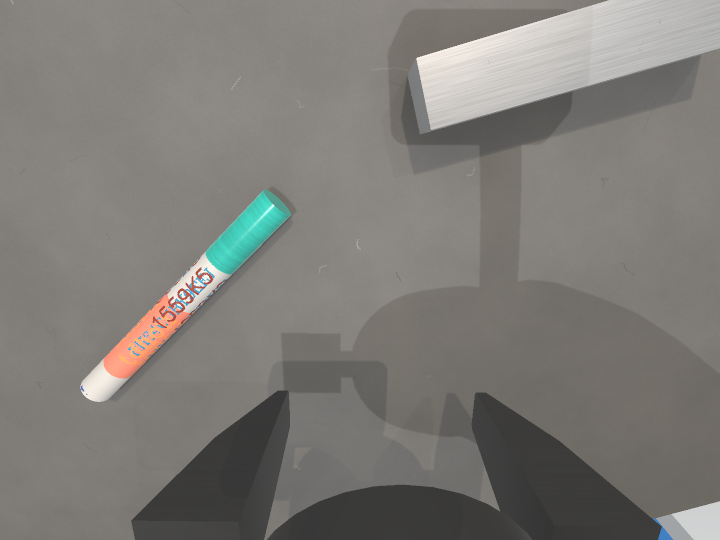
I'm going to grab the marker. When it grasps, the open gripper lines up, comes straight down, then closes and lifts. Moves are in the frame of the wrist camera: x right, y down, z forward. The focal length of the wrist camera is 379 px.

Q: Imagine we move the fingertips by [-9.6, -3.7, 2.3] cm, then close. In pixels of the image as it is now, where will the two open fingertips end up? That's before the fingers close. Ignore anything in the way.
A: [107, 316] and [268, 318]

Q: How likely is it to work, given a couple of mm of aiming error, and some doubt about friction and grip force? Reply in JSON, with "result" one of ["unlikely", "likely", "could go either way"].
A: {"result": "likely"}

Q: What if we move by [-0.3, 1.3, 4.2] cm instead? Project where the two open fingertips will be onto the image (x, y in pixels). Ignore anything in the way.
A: [297, 402] and [444, 404]

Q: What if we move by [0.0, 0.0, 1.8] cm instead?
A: [296, 394] and [462, 396]

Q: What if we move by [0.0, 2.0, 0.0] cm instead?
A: [289, 453] and [473, 455]
